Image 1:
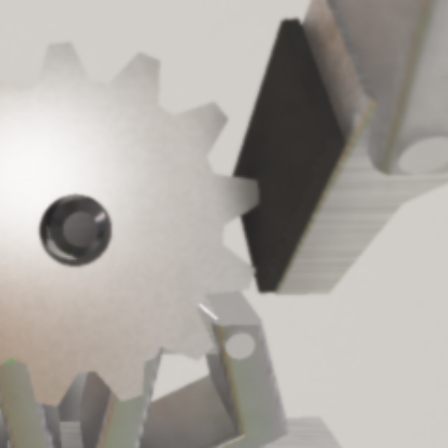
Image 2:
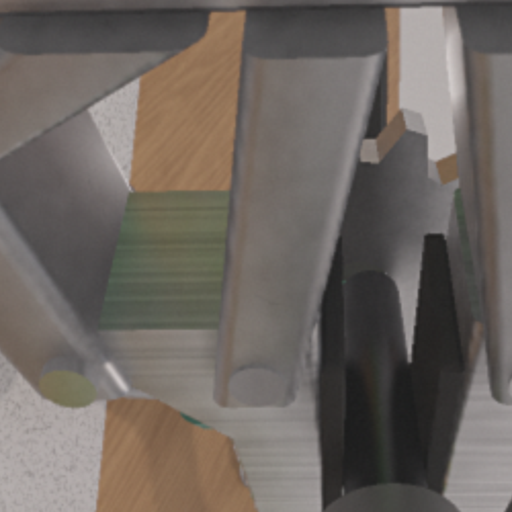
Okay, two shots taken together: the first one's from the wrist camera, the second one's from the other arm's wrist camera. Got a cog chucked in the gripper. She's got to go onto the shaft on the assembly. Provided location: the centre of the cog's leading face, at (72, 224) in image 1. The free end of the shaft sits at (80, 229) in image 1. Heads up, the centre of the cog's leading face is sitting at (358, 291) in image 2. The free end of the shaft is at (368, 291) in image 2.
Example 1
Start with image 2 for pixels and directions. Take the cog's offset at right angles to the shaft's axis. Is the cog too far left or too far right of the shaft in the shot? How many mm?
Left, 1.3 mm
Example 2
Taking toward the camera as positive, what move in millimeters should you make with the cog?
0.7 mm
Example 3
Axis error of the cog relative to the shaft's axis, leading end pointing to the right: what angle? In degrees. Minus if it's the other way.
1
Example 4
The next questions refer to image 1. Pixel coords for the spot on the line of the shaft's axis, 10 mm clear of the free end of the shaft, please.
(86, 238)
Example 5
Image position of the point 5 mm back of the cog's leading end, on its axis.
(74, 228)
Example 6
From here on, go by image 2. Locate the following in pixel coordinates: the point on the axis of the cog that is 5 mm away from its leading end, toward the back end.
(357, 273)
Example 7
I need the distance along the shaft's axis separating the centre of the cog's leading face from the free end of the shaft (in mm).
1.4 mm
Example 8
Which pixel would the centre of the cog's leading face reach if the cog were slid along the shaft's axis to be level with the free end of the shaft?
(359, 297)
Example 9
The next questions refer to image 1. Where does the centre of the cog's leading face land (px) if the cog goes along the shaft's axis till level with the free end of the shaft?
(71, 223)
